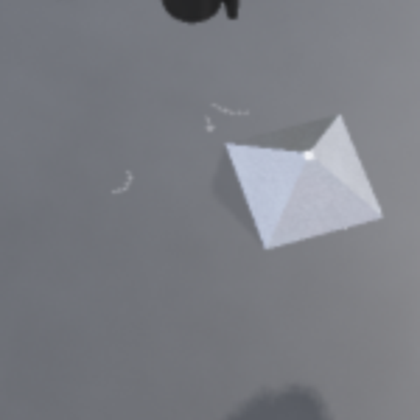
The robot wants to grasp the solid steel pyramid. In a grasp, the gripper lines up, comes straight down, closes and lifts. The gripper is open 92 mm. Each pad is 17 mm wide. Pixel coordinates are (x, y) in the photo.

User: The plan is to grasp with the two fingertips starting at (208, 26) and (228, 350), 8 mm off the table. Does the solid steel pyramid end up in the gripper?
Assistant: No.
